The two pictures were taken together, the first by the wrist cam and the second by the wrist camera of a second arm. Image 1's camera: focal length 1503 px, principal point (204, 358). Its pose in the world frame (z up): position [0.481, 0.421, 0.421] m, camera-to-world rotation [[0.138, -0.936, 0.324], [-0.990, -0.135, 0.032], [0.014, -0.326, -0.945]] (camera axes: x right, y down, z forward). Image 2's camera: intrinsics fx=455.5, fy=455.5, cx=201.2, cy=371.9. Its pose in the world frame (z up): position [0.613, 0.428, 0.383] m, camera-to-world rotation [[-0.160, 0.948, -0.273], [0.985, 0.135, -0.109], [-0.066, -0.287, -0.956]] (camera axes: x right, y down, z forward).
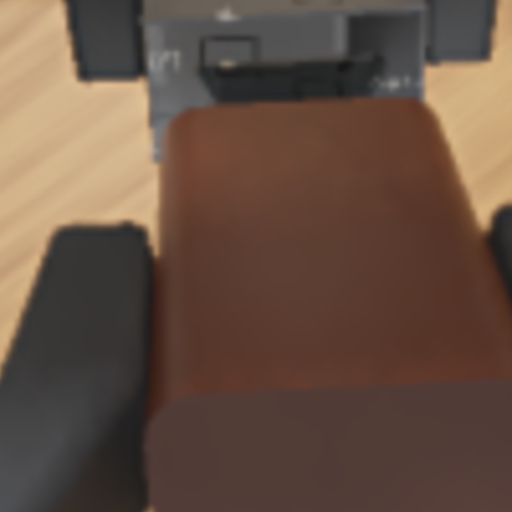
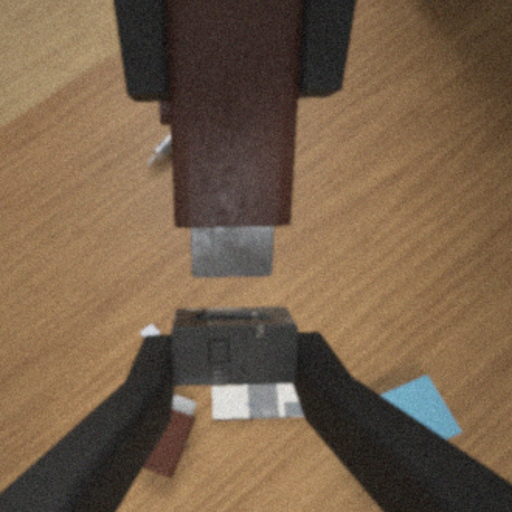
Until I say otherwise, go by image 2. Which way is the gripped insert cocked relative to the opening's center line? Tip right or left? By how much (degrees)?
0.0°
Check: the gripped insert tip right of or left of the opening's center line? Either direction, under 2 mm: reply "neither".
neither
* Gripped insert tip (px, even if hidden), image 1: (294, 123)
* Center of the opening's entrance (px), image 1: (289, 88)
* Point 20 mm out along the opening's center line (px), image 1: (299, 157)
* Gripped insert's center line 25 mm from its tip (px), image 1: (310, 223)
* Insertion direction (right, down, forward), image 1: [0.00, -0.50, 0.87]
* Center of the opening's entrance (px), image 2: (231, 316)
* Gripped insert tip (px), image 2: (231, 275)
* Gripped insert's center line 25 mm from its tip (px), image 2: (232, 166)
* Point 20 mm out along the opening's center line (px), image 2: (231, 237)
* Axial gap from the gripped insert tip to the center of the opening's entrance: 10.7 mm
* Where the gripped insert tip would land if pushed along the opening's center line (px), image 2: (231, 316)
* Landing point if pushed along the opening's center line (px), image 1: (289, 88)
